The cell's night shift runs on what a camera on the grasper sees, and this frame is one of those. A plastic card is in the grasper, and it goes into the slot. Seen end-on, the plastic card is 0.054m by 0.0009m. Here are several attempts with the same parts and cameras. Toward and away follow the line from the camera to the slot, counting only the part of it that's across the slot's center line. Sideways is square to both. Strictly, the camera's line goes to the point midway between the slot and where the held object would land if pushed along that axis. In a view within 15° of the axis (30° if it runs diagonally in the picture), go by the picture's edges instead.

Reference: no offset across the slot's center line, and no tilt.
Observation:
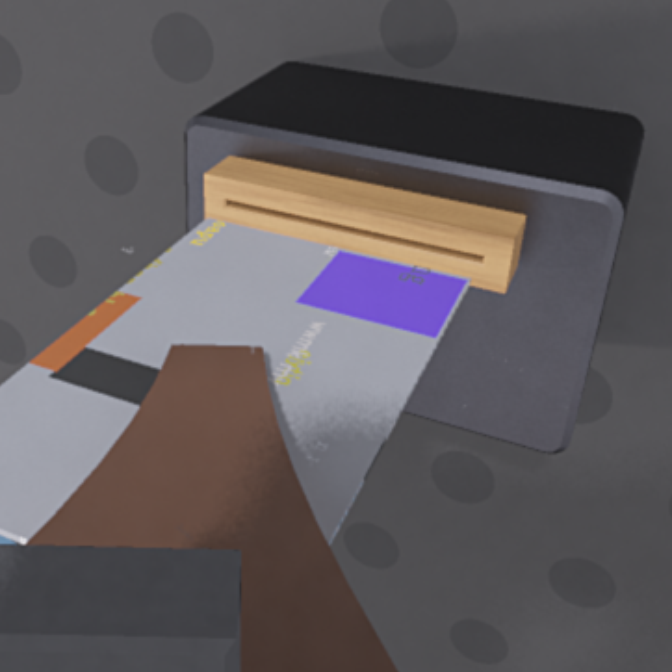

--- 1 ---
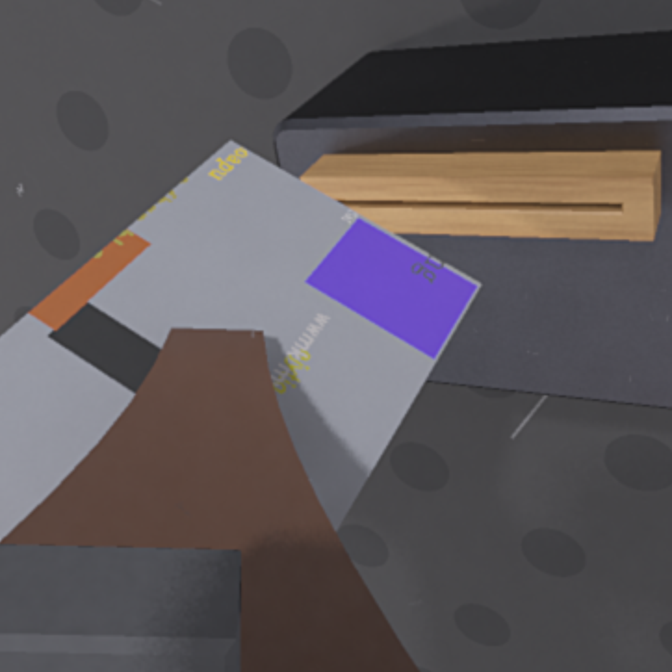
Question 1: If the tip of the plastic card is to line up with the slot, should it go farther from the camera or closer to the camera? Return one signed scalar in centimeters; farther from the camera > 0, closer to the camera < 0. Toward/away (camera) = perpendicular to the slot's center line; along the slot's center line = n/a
-1.08
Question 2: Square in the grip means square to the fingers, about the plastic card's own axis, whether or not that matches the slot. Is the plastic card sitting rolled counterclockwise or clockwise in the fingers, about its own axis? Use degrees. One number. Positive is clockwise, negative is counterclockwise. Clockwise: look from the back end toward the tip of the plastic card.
19.0
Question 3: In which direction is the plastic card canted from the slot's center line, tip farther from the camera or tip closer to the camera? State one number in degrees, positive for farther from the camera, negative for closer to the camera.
-6.5
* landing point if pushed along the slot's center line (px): [366, 195]

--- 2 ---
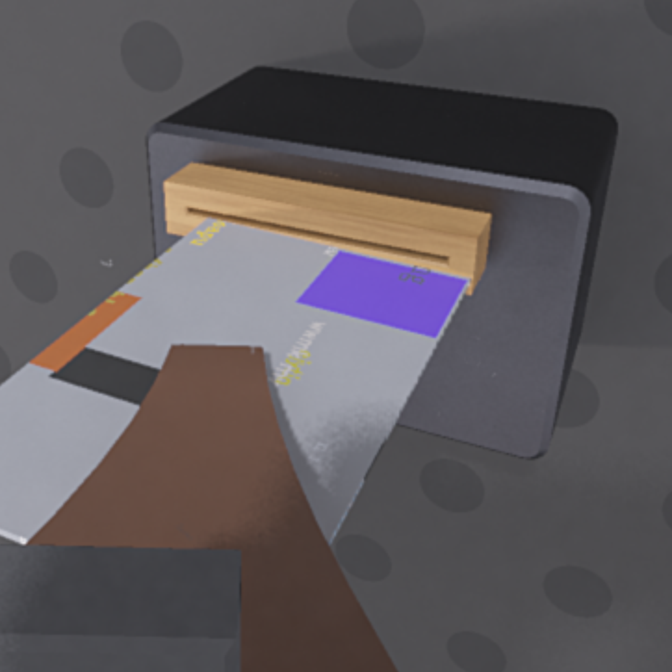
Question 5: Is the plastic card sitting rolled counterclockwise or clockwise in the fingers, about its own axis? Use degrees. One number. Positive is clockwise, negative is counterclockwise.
0.0
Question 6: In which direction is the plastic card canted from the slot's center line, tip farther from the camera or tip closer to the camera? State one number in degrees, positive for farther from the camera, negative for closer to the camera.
0.0
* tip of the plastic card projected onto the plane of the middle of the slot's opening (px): [335, 245]

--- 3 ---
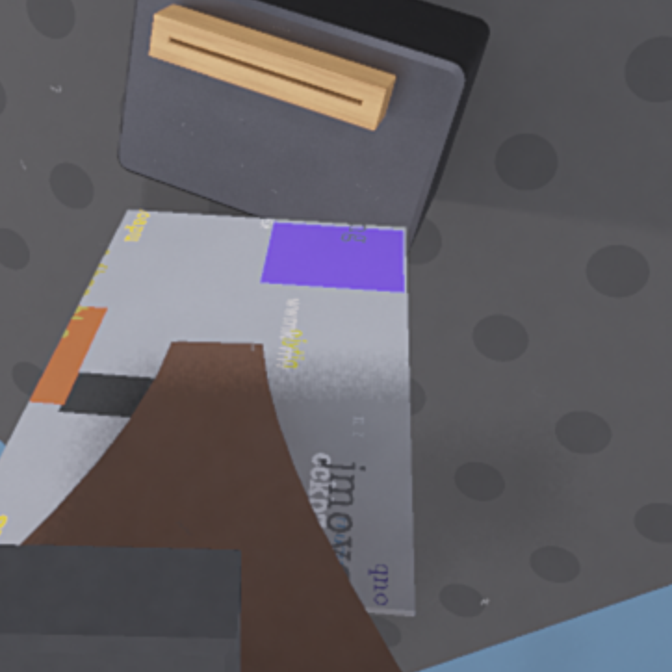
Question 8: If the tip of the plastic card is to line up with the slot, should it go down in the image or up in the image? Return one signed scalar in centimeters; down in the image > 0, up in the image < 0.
-0.71
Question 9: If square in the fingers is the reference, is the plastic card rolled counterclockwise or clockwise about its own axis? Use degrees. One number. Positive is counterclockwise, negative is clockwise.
0.6
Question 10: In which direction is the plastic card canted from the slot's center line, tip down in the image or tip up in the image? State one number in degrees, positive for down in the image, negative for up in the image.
-3.1
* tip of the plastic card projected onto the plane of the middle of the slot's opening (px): [355, 108]

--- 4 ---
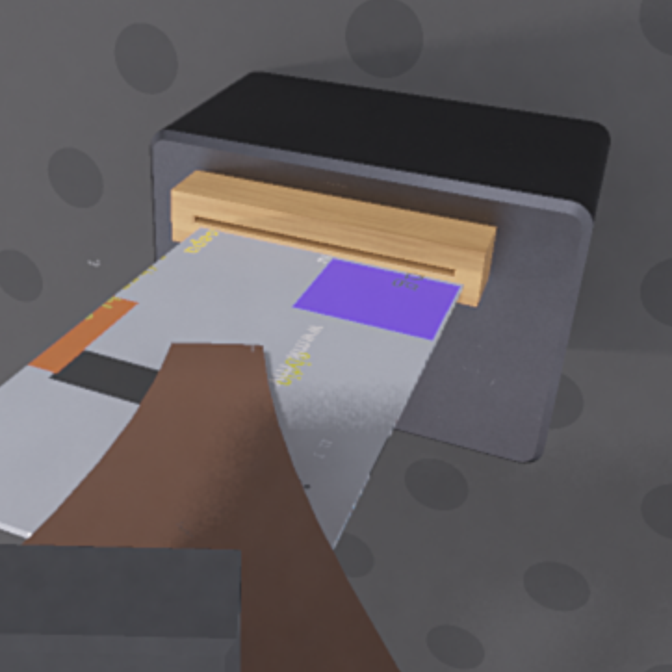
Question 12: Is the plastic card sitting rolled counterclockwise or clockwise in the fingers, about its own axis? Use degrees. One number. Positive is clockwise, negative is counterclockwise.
0.0
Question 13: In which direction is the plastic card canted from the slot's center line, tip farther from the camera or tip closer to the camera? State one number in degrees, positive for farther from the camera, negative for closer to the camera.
1.7
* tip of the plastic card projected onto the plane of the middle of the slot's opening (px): [331, 249]

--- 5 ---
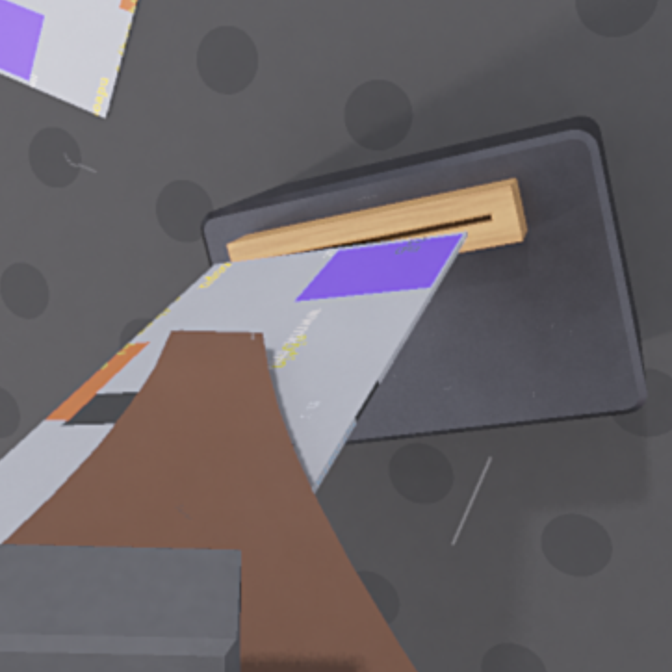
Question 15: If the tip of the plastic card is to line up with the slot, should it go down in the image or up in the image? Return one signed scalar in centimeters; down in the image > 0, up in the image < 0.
0.28
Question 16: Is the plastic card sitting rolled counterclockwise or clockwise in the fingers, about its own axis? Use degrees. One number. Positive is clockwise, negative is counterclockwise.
-21.1
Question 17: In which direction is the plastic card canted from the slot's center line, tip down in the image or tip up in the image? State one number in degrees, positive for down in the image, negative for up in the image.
-13.6
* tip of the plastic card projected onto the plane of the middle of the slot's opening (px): [363, 229]

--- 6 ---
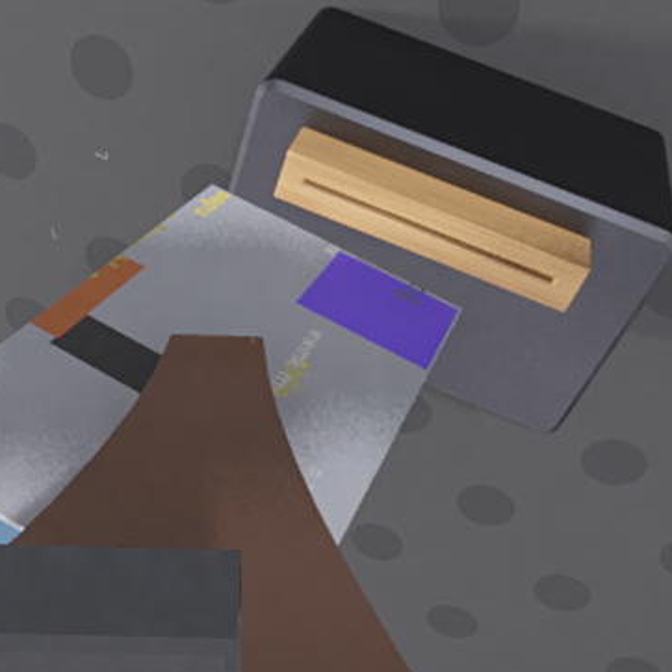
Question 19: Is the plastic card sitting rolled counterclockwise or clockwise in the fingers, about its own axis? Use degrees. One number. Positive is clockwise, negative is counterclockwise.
15.2
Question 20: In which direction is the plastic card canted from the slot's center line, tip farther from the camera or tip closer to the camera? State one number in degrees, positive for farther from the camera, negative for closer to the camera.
3.8
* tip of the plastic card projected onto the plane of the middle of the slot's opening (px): [351, 205]

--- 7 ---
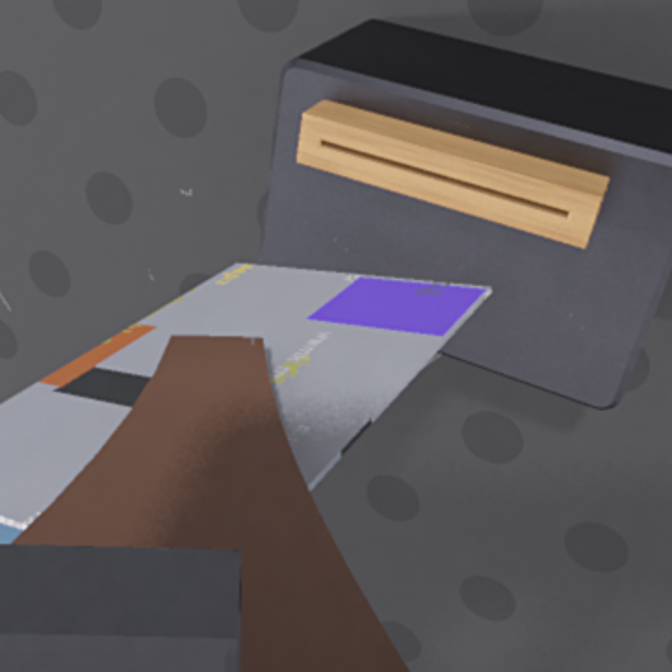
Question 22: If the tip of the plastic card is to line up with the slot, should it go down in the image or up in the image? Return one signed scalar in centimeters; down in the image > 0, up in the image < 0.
-1.09
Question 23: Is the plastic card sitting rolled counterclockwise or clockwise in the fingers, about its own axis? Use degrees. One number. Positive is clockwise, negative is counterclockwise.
-11.7
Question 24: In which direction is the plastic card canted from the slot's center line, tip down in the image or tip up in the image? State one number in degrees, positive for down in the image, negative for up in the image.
3.7
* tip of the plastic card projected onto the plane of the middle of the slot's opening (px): [403, 220]
